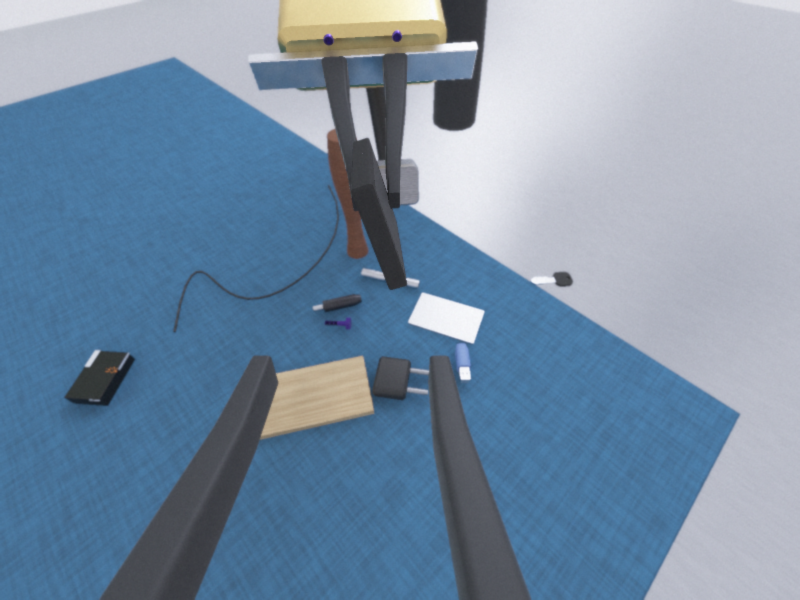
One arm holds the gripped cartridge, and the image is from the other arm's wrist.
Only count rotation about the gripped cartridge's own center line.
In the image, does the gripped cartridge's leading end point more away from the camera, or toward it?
toward
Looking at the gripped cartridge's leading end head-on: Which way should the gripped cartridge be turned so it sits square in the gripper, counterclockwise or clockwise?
clockwise
